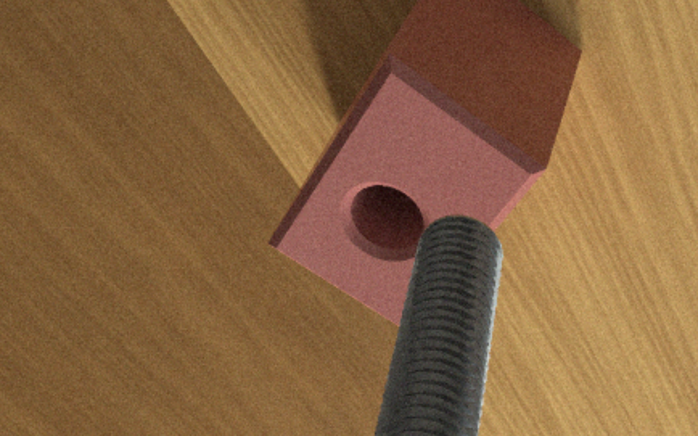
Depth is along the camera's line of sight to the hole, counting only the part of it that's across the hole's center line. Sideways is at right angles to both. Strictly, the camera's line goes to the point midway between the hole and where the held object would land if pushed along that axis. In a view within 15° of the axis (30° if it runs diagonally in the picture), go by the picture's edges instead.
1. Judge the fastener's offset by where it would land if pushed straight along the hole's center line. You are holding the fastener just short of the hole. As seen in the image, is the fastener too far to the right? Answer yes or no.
Yes
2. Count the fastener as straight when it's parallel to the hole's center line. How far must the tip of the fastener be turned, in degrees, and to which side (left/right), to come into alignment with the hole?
5 degrees, right
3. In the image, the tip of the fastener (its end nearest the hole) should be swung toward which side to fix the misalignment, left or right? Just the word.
right
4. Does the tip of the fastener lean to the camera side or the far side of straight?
It leans to the far side, by 3°.
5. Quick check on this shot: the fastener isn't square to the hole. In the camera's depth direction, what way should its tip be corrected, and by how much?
Toward the camera, 3°
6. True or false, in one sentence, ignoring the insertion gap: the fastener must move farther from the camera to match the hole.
True, it must move farther from the camera.
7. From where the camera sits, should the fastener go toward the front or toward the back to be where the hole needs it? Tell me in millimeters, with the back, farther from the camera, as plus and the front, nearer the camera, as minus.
+22 mm
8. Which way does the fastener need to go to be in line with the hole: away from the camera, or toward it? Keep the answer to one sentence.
It needs to go away from the camera.
